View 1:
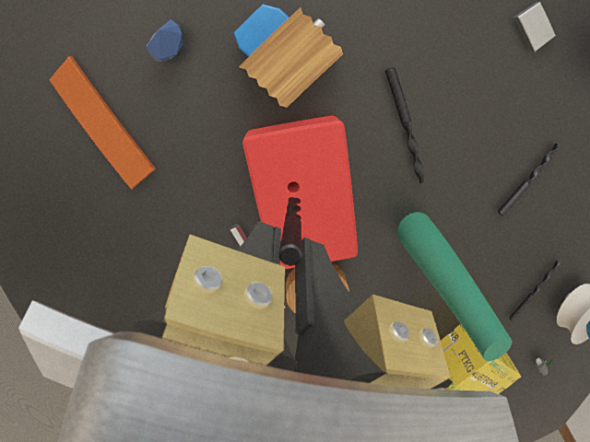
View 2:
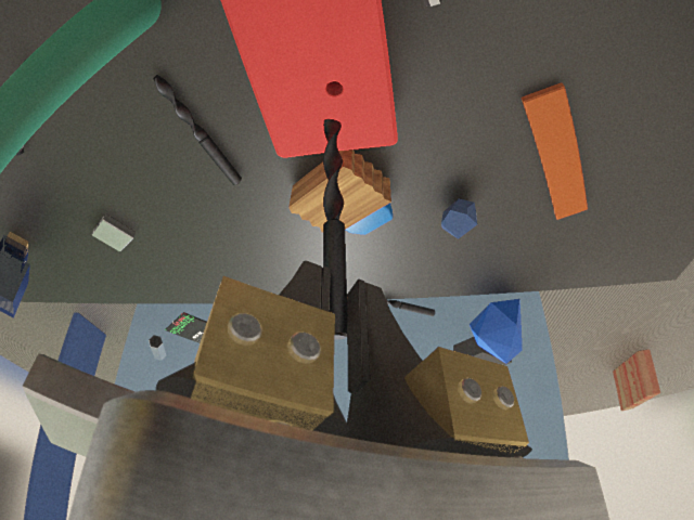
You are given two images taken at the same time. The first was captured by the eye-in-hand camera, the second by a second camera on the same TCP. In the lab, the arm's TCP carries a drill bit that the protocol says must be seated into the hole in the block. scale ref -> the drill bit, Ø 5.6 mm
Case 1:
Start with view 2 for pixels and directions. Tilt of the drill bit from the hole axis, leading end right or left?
left
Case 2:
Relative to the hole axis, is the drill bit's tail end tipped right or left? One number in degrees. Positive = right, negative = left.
5
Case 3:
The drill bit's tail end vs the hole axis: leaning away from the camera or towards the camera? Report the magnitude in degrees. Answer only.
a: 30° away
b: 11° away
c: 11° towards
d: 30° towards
b
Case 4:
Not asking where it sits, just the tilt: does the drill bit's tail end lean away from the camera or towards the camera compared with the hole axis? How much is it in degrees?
away, 11°
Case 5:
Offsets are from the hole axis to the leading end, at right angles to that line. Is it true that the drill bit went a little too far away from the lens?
Yes
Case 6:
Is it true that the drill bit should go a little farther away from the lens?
No
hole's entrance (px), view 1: (293, 187)
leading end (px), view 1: (294, 200)
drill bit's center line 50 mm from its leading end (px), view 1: (291, 236)
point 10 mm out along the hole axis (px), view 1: (294, 195)
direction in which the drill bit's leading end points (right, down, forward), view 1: [0.02, -0.27, 0.96]
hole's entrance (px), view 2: (334, 89)
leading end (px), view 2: (332, 122)
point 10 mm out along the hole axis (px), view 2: (332, 103)
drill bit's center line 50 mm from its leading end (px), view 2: (334, 274)
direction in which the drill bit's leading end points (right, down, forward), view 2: [-0.03, -0.91, 0.41]
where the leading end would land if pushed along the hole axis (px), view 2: (335, 91)
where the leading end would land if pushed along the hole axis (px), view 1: (292, 185)
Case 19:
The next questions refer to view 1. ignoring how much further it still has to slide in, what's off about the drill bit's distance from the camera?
it's too close
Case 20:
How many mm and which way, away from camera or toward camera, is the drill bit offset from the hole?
1.2 mm toward the camera.
